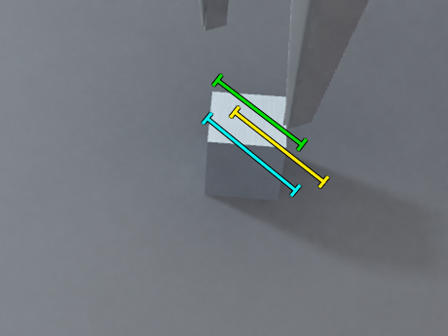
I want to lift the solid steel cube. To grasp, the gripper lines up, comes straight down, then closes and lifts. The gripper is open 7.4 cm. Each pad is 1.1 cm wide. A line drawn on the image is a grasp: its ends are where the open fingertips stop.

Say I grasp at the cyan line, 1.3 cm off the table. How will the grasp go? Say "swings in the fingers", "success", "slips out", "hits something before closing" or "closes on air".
success
